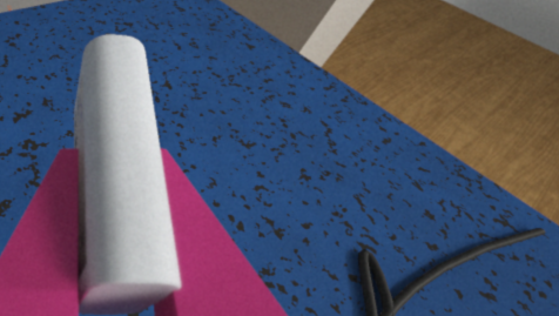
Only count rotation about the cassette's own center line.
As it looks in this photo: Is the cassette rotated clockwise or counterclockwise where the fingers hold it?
Clockwise

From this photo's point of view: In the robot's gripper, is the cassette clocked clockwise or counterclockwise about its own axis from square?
Clockwise

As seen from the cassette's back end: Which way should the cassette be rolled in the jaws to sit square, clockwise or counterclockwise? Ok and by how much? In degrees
Counterclockwise, 7°

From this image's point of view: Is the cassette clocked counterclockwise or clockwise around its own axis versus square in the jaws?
Clockwise
